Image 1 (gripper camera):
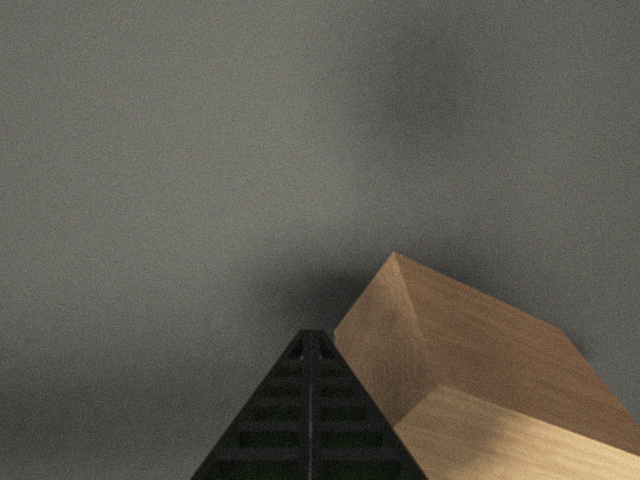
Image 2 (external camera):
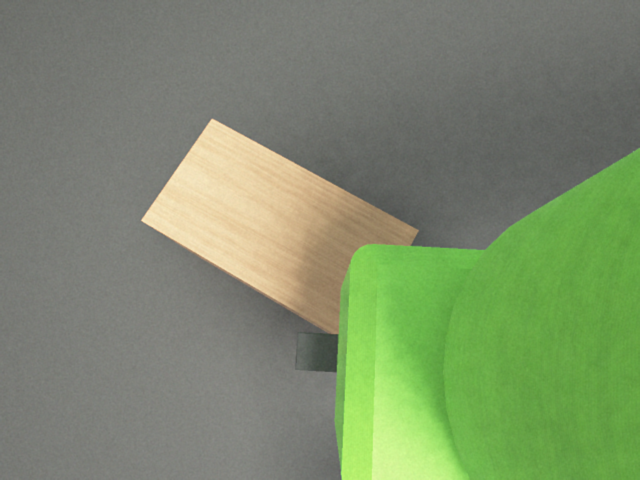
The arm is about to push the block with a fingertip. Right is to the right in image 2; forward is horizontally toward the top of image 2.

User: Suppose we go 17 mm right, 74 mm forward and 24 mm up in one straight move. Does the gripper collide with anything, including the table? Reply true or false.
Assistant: false
